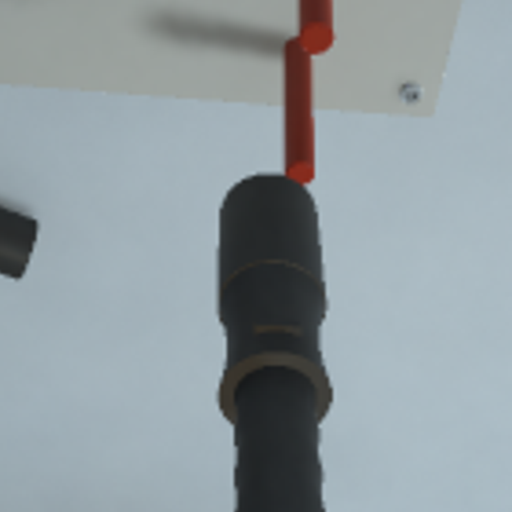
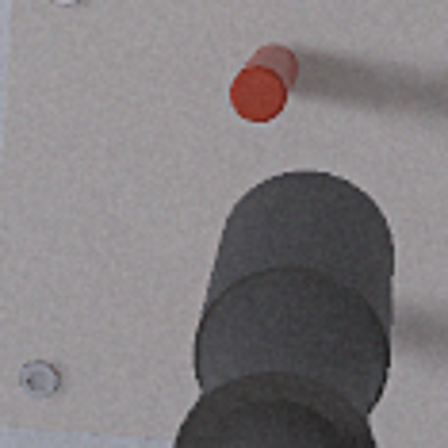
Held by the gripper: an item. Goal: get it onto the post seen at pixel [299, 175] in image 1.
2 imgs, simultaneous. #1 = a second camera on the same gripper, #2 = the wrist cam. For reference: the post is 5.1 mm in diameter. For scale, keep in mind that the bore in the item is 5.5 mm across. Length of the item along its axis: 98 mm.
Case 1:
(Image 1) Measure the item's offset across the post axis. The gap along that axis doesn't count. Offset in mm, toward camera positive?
11 mm

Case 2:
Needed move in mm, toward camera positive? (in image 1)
-11 mm

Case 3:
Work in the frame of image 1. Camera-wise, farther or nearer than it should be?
Nearer

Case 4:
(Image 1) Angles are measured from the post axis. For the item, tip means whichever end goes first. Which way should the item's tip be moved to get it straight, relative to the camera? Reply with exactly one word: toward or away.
toward

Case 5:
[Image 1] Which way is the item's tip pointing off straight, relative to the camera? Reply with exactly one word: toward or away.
away

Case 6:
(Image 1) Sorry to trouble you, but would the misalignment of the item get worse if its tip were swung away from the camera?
Yes

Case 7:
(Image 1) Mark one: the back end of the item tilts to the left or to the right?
right

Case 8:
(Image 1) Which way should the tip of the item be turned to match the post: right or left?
Right

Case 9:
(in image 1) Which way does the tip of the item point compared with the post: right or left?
Left

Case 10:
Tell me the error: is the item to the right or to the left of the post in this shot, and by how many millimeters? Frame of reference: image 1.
To the left, 5 millimeters

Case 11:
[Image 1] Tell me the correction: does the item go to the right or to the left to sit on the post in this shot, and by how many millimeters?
To the right, 5 millimeters
